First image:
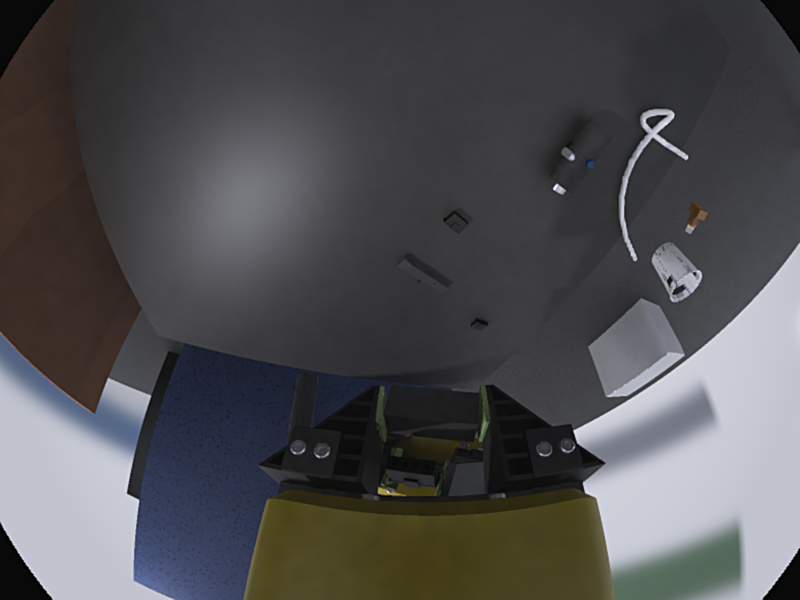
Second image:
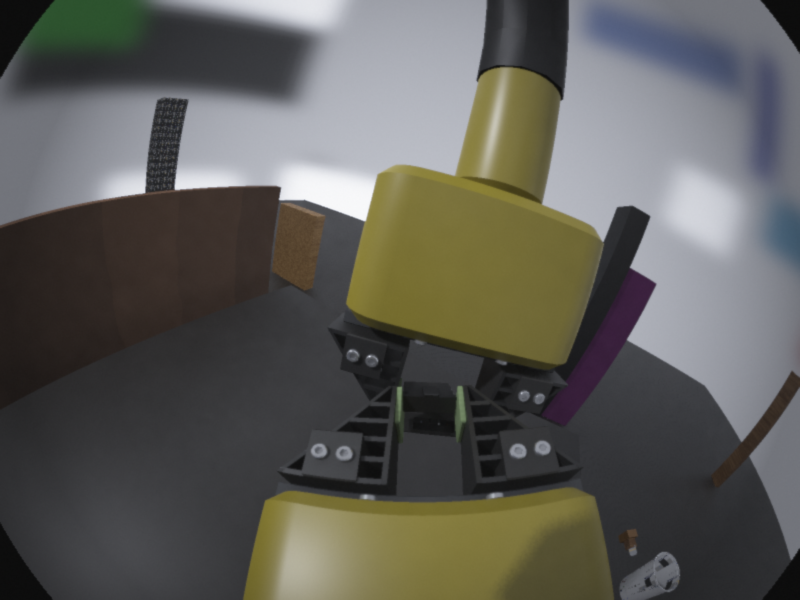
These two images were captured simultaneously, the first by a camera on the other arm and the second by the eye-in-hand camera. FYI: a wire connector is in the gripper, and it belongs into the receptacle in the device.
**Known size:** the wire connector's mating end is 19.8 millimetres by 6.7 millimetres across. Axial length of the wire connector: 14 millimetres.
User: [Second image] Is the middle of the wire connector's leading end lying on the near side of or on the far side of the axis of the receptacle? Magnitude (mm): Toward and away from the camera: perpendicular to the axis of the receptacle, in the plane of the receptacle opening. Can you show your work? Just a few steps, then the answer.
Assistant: The second image: leading end at [426, 388], receptacle at [434, 425]
The first image: leading end at [410, 465], receptacle at [434, 425]
Let g be the gap along the axis, d the offset away from the second image's camera, and s the offset to the right in the second image
s ≈ -3.1 mm
In the second image it looks -16.3 mm out along the axis: 0.56 g + 0.83 d + 0.02 s = -16.3
In the first image it looks 16.9 mm out along the axis: 0.52 g - 0.83 d + 0.22 s = 16.9
Solving: g = 1.2 mm, d = -20.4 mm
Final answer: near side, 20.4 mm
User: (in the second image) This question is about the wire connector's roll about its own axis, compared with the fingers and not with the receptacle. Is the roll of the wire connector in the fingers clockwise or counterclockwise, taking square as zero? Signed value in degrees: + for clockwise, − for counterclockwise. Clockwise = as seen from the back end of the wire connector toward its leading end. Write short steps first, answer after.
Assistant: Across its leading end, its midline runs from [403, 387] to [448, 389]
Square in the fingers, that would run from [403, 389] to [448, 387]
So it's rolled about 6° clockwise
Final answer: +6
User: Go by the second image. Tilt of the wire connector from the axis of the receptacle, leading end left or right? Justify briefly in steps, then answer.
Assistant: Leading end at [426, 388]
10 mm back along its center line: [428, 399]
If it were straight, that would be at [426, 399]
The difference has a component of 2.6 px right
At about 2.47 px/mm, that's 2.6 / 2.47 = 1.1 mm
Its back end leans asin(1.1 / 10) = 6° that way, so its leading end points left
Final answer: left
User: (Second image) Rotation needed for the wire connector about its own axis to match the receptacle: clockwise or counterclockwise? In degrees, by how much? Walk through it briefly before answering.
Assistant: Across its leading end, its midline runs from [403, 387] to [448, 389]
Matched to the receptacle, that would run from [403, 386] to [448, 390]
So it's rolled about 2° counterclockwise
Final answer: clockwise, 2 degrees
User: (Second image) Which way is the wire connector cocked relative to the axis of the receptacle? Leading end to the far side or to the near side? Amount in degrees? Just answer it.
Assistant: near side, 1 degree
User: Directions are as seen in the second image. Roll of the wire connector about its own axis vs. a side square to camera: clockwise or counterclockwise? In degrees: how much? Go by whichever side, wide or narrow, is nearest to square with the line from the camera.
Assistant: clockwise, 19 degrees
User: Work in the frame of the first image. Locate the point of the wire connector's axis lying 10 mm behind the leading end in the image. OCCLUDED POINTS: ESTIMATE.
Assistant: [413, 474]
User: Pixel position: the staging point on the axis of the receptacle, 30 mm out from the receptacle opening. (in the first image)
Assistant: [432, 454]
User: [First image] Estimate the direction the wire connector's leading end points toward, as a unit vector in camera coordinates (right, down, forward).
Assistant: [-0.14, -0.84, -0.53]
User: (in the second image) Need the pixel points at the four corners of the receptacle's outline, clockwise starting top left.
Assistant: [414, 416], [456, 421], [453, 432], [412, 428]
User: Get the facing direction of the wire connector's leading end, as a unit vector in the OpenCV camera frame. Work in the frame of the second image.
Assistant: [-0.05, -0.17, 0.98]
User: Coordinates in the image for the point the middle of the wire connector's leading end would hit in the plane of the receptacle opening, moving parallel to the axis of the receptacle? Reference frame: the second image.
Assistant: [426, 387]
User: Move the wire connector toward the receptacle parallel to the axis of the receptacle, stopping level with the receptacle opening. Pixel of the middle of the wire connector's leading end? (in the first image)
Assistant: [410, 464]
